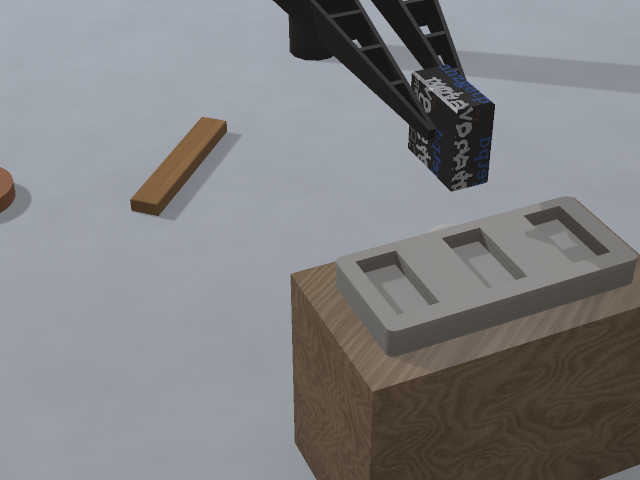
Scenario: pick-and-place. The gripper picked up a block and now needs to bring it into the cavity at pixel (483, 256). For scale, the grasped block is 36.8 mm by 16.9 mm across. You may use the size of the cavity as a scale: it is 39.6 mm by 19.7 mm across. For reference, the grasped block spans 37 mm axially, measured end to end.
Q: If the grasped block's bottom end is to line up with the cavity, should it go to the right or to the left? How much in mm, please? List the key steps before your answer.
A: Leading end at (446, 166), cavity at (483, 256)
Gap along the axis ≈ 44.1 mm
Pushed straight in, it lands at (440, 252)
Its miss has a component of 43.5 px to the left
Scale that way ≈ 2.31 px/mm
Offset = 43.5 / 2.31 = 18.8 mm
Answer: 18.8 mm right

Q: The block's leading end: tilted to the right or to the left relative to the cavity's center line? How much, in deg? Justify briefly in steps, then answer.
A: Leading end at (446, 166)
30 mm back along its center line: (451, 102)
If it were straight, that would be at (451, 102)
The difference has a component of 0.0 px to the right
At about 2.52 px/mm, that's 0.0 / 2.52 = 0.0 mm
Its rear end leans asin(0.0 / 30) = 0° that way
Answer: 0 degrees

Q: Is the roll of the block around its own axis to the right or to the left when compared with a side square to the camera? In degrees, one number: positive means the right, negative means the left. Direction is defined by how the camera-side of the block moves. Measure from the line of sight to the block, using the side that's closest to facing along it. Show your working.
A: Across its leading end, its midline runs from (430, 170) to (462, 162)
Square to the camera, that would run from (428, 165) to (464, 167)
So it's rolled about 31° to the right
Answer: 31

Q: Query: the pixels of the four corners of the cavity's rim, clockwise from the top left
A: (441, 238), (479, 227), (527, 276), (487, 288)

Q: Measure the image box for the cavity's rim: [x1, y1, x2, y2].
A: [441, 227, 527, 288]

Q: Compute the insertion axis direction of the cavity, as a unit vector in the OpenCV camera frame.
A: [0.00, 0.81, 0.58]
